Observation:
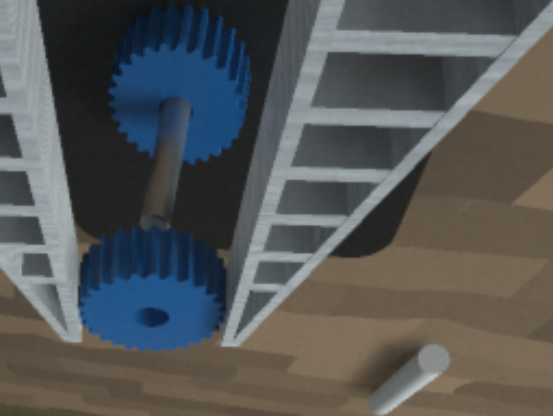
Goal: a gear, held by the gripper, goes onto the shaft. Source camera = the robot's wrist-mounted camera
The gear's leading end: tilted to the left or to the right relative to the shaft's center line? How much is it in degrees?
8 degrees left

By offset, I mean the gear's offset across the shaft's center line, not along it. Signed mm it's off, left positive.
-2 mm

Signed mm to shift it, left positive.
2 mm

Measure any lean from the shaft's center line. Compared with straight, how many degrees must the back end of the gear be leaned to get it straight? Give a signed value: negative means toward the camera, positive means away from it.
+2°
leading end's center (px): x=152, y=274
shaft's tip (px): x=154, y=226
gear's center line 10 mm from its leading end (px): x=151, y=314
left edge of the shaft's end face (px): x=141, y=224
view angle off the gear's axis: 57 degrees
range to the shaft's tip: 14.7 cm
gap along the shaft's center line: 12 mm
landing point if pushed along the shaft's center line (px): x=161, y=228
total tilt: 8 degrees
